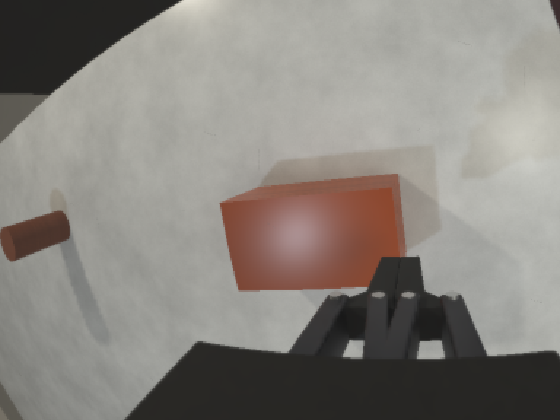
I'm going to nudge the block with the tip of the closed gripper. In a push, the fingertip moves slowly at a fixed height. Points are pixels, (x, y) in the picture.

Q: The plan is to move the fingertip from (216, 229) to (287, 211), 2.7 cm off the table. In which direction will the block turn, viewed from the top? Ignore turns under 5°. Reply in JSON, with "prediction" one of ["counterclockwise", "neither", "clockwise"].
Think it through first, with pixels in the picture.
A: In the picture, it goes mostly right.
The center of mass is at (319, 230).
The push's line passes above the center of mass.
Pushing right, above the center of mass, turns it clockwise.
Answer: {"prediction": "clockwise"}
